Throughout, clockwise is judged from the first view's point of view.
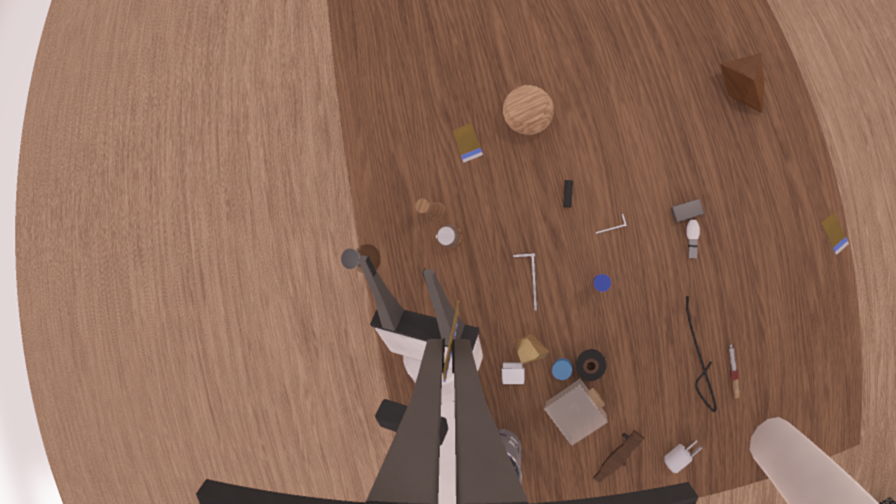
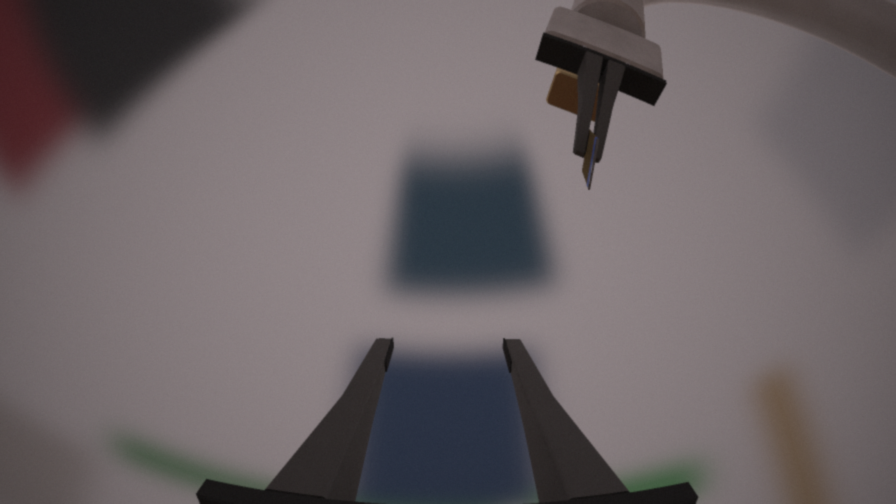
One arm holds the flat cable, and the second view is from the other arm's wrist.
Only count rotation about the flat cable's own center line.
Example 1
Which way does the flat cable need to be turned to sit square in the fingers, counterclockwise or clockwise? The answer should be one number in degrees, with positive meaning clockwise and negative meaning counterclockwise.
-11
